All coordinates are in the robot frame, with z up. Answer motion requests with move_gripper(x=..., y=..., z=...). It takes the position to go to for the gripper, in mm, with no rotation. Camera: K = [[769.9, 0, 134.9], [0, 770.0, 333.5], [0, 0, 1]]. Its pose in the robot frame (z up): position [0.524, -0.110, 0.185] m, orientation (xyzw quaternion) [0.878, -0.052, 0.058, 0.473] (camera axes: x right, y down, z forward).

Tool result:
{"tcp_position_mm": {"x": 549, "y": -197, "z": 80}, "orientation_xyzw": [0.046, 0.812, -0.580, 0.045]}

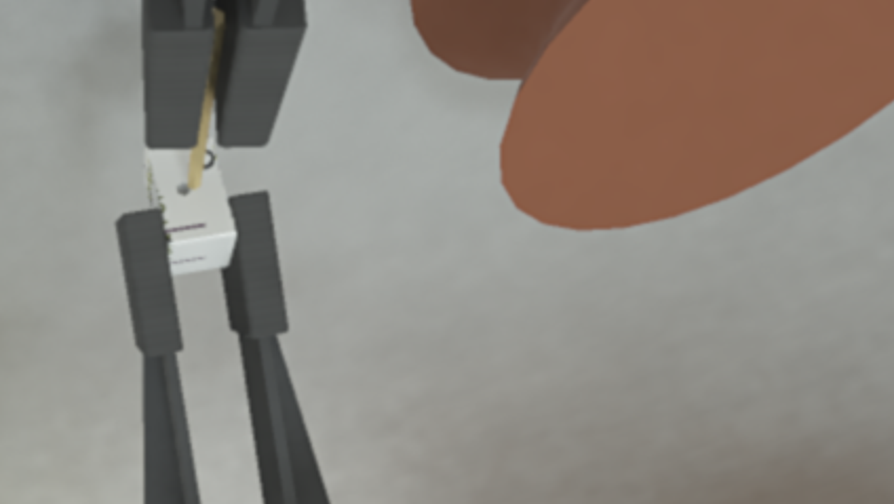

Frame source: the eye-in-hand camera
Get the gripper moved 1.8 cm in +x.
move_gripper(x=567, y=-197, z=80)
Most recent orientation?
[0.046, 0.812, -0.580, 0.045]
